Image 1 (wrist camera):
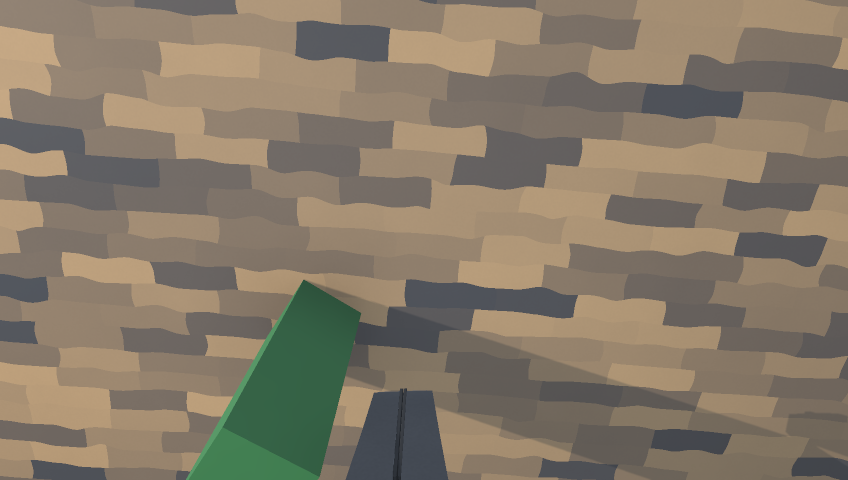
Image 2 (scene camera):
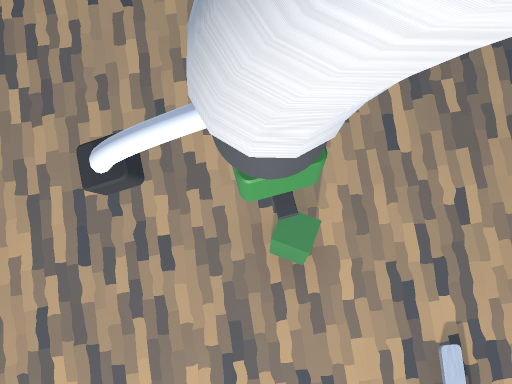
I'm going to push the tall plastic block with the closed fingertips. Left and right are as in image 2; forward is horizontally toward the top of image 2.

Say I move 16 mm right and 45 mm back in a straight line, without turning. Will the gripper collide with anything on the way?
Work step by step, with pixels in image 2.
Path of the gripper's tip: (267, 188) to (288, 246)
Height above the table: 68 mm to 68 mm
After 12 mm, a finger hits the tall plastic block at (282, 207).
Answer: Yes.
